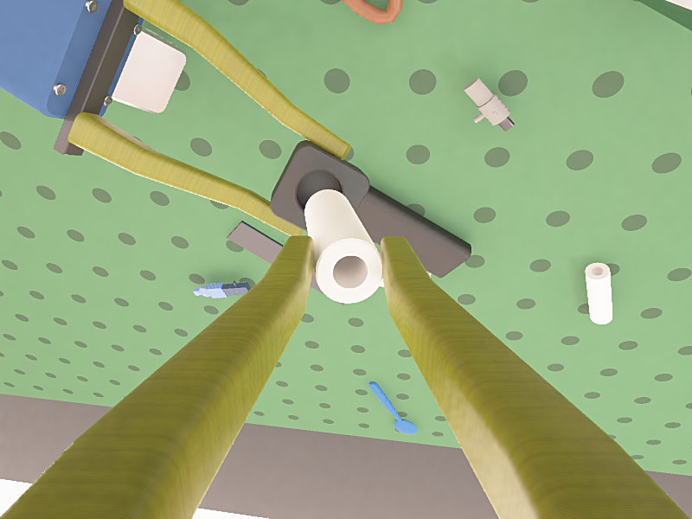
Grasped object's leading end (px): (328, 212)
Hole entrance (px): (319, 194)
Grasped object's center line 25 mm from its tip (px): (335, 233)
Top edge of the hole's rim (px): (319, 170)
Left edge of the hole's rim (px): (296, 194)
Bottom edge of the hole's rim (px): (320, 216)
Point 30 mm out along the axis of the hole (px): (326, 213)
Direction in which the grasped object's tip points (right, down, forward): [-0.12, -0.33, 0.94]

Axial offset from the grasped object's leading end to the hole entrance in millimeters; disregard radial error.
Can't tell exactly from nearly end-on: roughly 14 to 33 mm. A look from the side would settle it.
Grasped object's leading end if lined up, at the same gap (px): (324, 207)
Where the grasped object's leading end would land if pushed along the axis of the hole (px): (323, 198)
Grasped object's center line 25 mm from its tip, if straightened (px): (335, 233)

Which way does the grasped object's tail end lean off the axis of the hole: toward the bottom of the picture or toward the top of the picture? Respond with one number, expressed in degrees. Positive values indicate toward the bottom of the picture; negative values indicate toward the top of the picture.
0

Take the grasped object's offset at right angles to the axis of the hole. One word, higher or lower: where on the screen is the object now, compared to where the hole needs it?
lower

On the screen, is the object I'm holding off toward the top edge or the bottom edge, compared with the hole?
bottom

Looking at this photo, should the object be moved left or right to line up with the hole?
It should be moved left.
